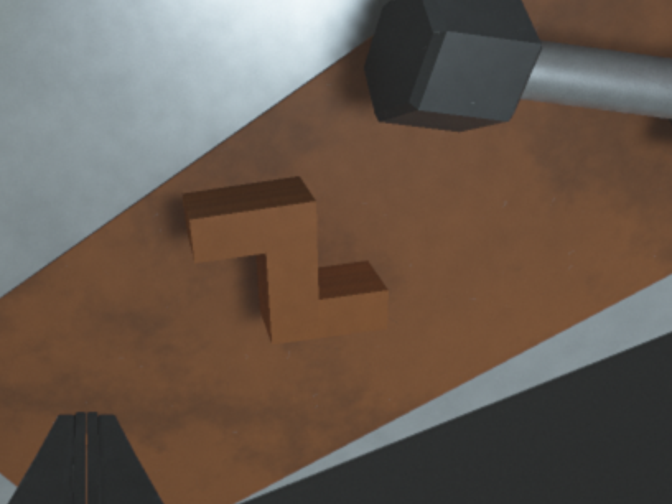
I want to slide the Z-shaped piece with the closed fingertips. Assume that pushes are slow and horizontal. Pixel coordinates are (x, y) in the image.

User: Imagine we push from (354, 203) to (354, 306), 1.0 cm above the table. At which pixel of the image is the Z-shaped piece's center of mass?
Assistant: (285, 261)

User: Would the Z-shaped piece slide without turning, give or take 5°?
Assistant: No.
